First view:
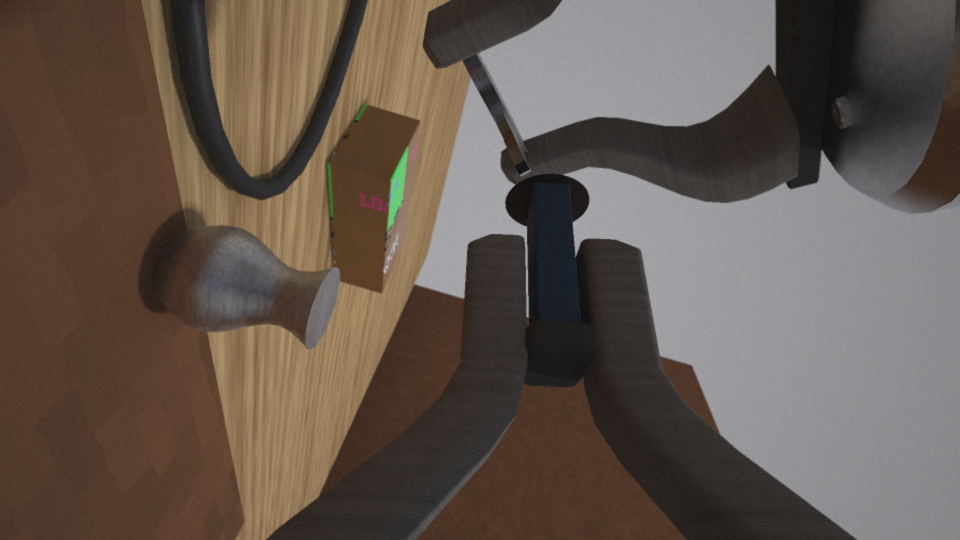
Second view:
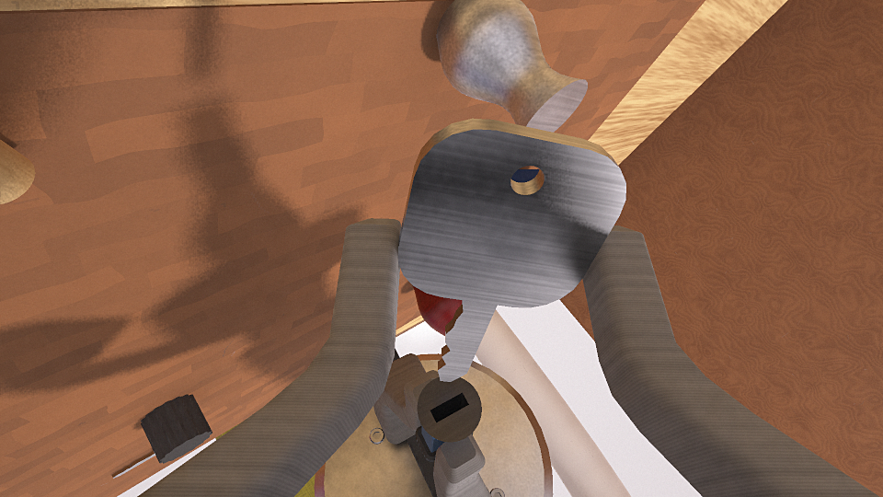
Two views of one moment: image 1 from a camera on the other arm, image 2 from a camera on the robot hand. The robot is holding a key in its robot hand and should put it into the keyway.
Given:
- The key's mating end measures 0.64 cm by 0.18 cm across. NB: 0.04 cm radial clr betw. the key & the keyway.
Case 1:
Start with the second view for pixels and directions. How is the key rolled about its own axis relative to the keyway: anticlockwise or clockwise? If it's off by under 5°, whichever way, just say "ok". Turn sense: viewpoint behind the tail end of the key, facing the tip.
Clockwise

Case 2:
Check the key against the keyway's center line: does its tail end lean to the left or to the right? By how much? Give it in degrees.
8° right

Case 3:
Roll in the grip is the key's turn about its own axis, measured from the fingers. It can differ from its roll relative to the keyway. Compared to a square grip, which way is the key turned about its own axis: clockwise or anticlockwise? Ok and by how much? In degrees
1° anticlockwise

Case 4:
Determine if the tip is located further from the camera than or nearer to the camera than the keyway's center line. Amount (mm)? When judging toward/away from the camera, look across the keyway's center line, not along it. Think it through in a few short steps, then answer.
The second view: tip at (445, 377), keyway at (449, 407)
The first view: tip at (522, 167), keyway at (546, 203)
Let g be the gap along the axis, d the offset away from the second view's camera, and s the offset to the right in the second view
s ≈ -1.8 mm
In the second view it looks 4.9 mm out along the axis: 0.25 g + 0.97 d + 0.04 s = 4.9
In the first view it looks 5.9 mm out along the axis: 0.76 g - 0.32 d - 0.57 s = 5.9
Solving: g = 7.7 mm, d = 3.1 mm
Final answer: 3.1 mm further

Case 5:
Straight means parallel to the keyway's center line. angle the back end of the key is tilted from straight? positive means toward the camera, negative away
-18°

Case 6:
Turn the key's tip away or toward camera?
away
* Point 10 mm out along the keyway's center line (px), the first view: (544, 155)
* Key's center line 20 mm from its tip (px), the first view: (501, 117)
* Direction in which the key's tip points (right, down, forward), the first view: [0.13, 0.63, -0.76]
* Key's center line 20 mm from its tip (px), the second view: (475, 301)
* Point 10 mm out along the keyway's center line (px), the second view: (452, 392)
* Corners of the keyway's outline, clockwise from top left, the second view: (429, 410), (462, 392), (469, 404), (436, 423)
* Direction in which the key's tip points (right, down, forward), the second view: [-0.22, 0.76, 0.62]
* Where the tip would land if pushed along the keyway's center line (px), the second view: (443, 389)
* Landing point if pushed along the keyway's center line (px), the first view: (522, 205)

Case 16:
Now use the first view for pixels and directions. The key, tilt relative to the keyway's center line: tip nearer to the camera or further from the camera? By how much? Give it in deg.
16° nearer
